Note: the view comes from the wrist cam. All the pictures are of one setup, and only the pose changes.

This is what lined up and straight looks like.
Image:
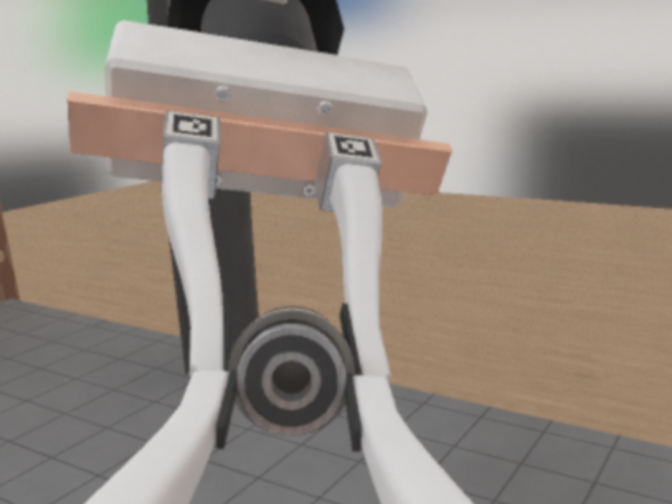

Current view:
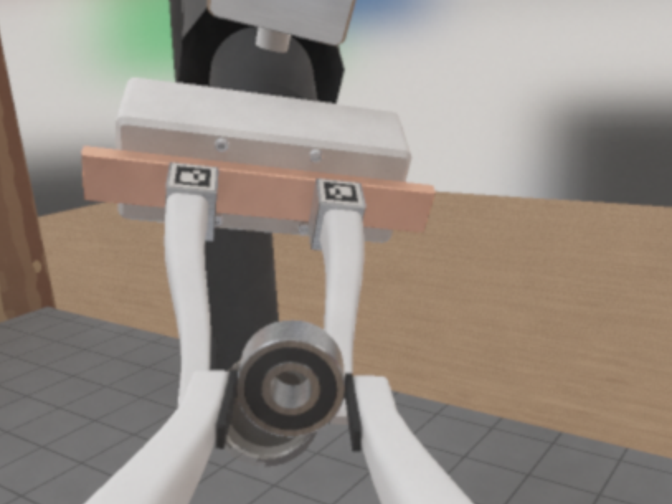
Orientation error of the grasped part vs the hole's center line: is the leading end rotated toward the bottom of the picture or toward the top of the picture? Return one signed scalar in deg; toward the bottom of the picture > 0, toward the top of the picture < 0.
-18

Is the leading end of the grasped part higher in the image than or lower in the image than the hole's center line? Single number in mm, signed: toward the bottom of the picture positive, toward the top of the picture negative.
-14
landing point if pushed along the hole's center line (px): (297, 356)

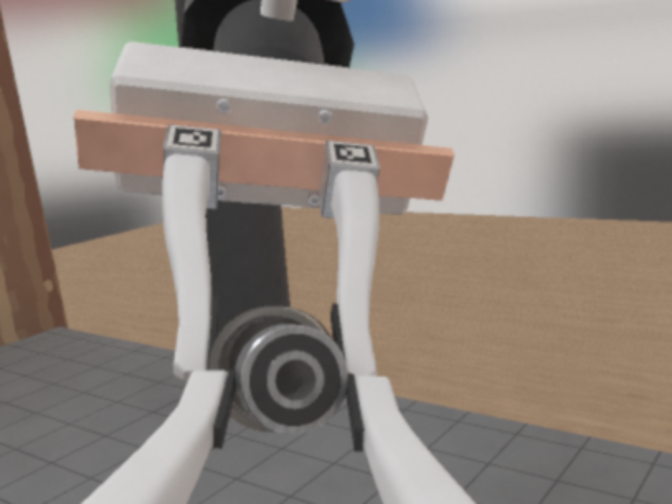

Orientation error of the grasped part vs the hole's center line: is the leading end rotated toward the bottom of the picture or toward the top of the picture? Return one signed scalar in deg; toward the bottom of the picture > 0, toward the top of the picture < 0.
0

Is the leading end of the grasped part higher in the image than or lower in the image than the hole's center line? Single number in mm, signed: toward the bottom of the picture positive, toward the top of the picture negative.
1
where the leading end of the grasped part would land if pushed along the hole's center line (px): (287, 374)

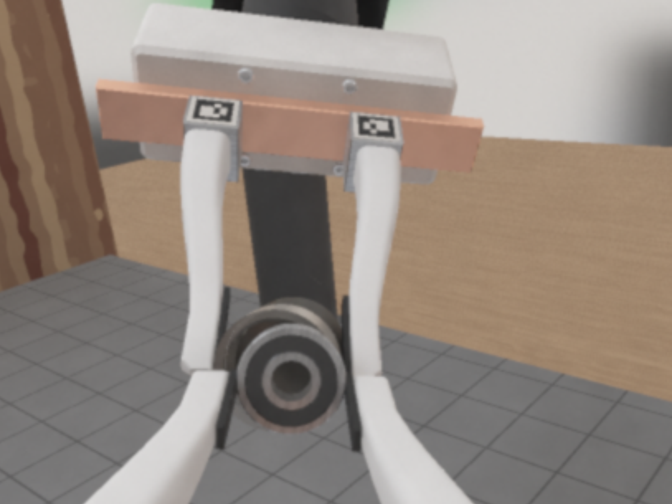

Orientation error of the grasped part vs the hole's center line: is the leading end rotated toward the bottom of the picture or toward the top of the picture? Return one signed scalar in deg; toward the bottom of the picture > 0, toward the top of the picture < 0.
4

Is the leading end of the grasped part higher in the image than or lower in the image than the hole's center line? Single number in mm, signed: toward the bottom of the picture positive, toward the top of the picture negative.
0
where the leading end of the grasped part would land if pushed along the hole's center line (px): (294, 370)

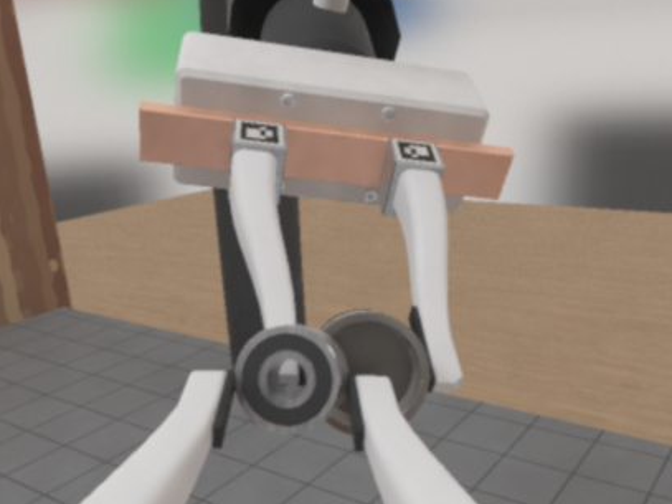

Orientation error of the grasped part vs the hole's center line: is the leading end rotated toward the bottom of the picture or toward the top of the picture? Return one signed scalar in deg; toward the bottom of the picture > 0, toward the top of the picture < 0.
2
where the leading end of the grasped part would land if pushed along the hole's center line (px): (298, 374)

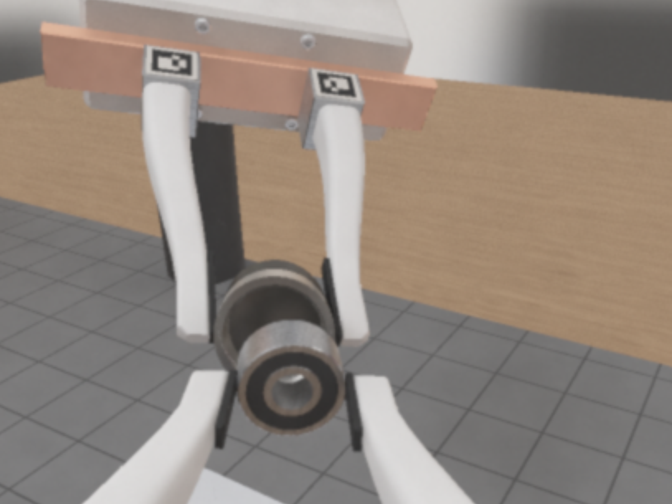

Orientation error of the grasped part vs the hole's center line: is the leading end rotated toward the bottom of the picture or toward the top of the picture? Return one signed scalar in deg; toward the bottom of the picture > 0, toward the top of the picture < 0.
-15

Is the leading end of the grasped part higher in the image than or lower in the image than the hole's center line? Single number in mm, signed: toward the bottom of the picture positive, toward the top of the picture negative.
4
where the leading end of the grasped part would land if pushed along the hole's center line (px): (288, 351)

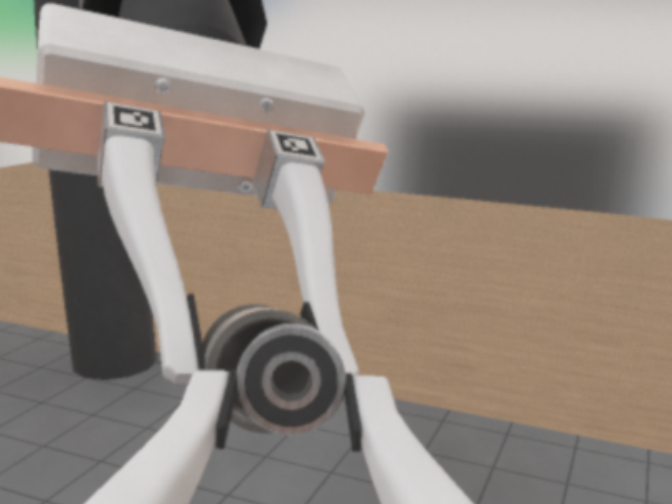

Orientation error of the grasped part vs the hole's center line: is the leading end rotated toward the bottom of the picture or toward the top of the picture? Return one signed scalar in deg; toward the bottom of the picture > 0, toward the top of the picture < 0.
1
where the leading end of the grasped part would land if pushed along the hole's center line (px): (287, 371)

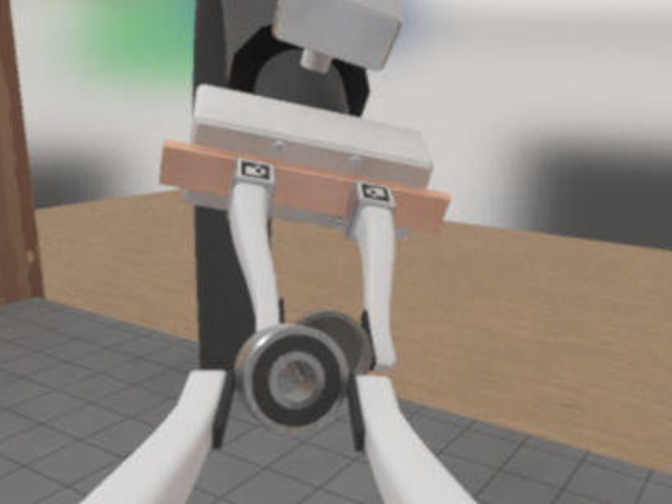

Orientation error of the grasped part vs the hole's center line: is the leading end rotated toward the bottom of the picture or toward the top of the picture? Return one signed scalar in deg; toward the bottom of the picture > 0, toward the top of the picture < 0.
-1

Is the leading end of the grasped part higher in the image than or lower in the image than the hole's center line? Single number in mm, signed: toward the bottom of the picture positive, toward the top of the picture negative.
-1
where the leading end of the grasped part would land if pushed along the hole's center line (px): (287, 351)
